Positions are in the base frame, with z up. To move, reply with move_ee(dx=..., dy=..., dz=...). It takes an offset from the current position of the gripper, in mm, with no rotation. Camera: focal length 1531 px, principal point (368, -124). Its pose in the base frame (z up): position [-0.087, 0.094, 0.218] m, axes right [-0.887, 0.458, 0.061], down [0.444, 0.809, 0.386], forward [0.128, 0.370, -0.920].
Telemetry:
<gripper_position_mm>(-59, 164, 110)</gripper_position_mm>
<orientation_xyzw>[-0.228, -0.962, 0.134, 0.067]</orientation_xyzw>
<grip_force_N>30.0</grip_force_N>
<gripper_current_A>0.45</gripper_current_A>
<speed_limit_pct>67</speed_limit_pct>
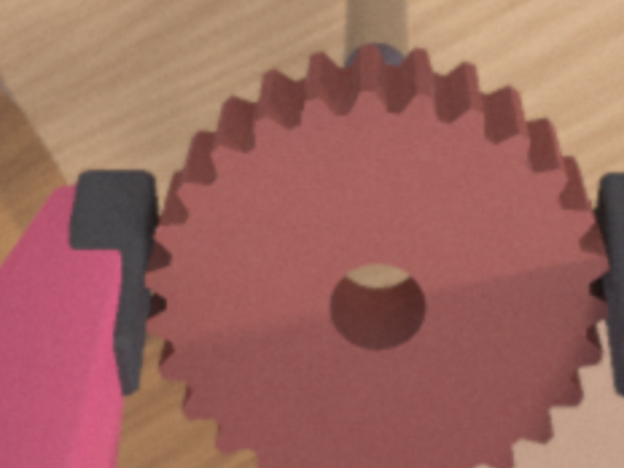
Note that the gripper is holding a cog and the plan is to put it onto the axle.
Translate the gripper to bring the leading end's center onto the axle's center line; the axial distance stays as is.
move_ee(dx=0, dy=0, dz=0)

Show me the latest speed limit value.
67%

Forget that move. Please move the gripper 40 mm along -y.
move_ee(dx=0, dy=-40, dz=0)
